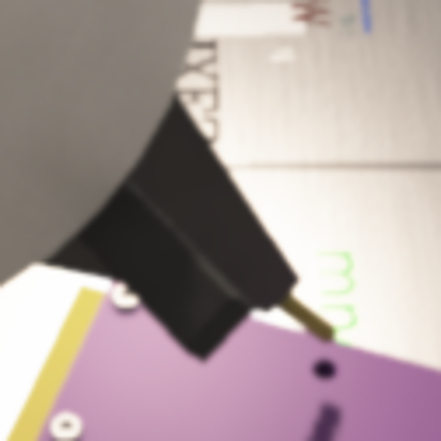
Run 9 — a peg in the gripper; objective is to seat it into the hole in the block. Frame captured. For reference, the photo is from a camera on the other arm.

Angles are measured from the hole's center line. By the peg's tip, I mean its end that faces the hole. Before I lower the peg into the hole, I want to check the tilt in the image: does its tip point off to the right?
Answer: Yes
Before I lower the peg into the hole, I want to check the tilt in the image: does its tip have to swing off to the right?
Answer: No
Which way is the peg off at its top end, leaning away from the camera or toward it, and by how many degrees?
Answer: Toward the camera, 23°
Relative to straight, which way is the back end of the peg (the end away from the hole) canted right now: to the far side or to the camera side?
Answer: Camera side
